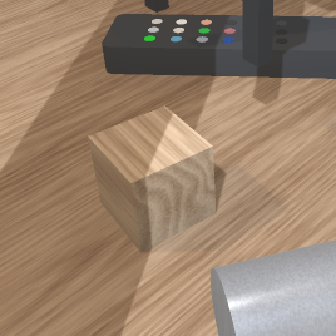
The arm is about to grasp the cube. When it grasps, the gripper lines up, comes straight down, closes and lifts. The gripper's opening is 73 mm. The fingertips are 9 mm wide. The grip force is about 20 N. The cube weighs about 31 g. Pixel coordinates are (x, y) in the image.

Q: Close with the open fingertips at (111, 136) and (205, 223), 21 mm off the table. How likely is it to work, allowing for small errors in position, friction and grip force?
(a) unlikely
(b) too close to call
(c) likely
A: c
